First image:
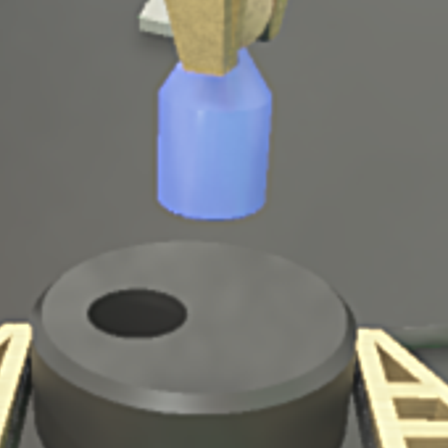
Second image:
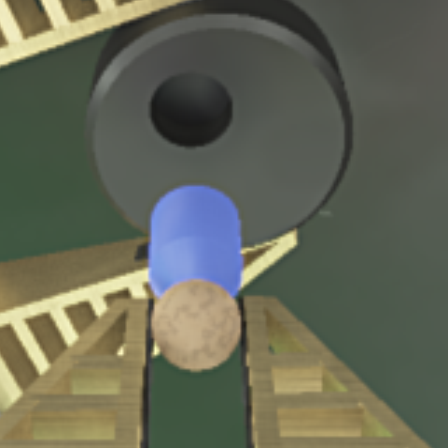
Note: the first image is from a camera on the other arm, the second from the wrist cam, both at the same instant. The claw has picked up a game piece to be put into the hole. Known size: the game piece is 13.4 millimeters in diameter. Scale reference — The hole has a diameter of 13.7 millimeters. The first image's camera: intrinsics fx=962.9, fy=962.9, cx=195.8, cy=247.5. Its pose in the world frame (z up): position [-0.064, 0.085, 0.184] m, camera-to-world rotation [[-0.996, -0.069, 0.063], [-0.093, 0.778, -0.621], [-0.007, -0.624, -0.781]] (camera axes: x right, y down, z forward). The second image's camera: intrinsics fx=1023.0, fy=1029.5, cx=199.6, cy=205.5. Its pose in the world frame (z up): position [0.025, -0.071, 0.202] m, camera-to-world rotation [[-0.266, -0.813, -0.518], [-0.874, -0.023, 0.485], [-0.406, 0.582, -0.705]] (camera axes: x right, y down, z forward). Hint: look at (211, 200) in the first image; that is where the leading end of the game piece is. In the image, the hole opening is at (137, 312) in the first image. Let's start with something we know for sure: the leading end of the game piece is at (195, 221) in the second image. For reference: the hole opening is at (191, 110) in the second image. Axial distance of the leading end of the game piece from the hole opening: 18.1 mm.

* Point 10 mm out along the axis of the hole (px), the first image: (138, 246)
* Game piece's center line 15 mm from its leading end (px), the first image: (216, 83)
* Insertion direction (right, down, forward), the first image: [-0.03, 0.90, 0.44]
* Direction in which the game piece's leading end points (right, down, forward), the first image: [-0.03, 0.90, 0.44]
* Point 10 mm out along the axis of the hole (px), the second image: (191, 140)
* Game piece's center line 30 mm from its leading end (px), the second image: (196, 350)
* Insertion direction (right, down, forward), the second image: [-0.01, -0.54, 0.84]
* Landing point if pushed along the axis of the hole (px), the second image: (194, 162)
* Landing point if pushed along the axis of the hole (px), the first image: (205, 325)

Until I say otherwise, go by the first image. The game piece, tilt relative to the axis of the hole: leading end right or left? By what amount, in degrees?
0°

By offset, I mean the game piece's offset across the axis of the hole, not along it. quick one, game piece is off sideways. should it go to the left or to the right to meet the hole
to the left

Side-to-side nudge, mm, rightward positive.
-9.2 mm

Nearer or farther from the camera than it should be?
nearer
